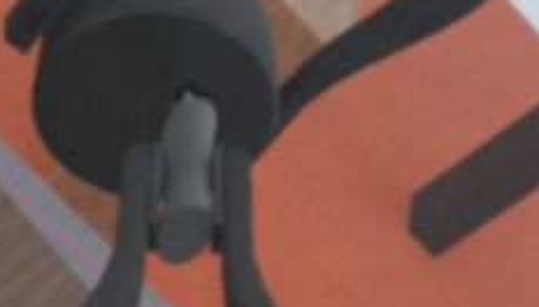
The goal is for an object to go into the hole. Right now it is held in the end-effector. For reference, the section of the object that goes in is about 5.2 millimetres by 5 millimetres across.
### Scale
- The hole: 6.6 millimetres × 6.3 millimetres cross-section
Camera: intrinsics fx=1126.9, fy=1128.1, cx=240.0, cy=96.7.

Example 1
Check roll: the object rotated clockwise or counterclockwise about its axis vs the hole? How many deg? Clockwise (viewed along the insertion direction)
16° counterclockwise
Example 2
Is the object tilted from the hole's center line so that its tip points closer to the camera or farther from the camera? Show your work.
If it were straight, the object would be seen about 38° from end-on
It's seen about 34° from end-on
Its tail end leans 38 - 34 = 4° closer to the camera, so its tip points farther from the camera
So: farther
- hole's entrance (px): [189, 99]
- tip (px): [190, 105]
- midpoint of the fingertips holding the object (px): [188, 157]
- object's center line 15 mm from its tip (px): [187, 170]
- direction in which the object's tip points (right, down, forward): [-0.01, -0.56, 0.83]
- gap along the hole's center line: 5.3 mm
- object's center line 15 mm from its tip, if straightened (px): [191, 176]
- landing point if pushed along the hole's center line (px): [190, 83]
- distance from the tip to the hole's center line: 2.9 mm
